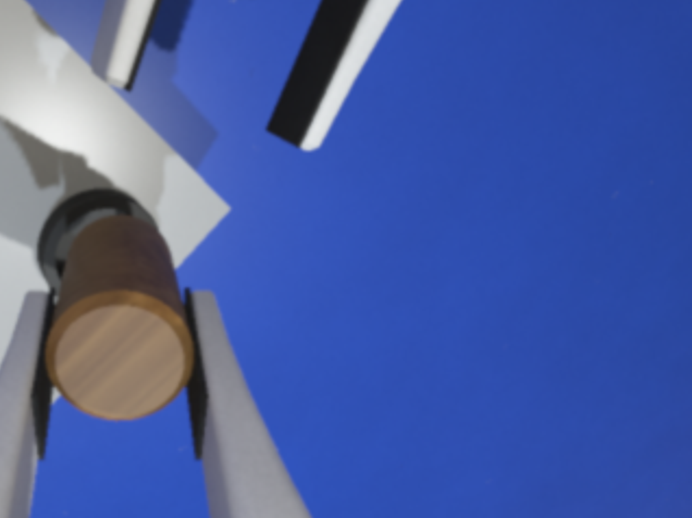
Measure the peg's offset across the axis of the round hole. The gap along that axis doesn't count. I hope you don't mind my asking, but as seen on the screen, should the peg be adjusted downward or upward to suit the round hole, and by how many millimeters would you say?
Downward, 3.4 mm
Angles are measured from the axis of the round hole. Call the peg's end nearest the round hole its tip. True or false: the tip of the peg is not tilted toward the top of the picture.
True
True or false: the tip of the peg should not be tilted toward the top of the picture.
False
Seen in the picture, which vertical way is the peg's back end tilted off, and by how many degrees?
Up, 5°
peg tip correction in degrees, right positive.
-18
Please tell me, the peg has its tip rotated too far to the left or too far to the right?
Too far to the right.
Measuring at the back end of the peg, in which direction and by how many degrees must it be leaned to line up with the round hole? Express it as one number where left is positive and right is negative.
-18°
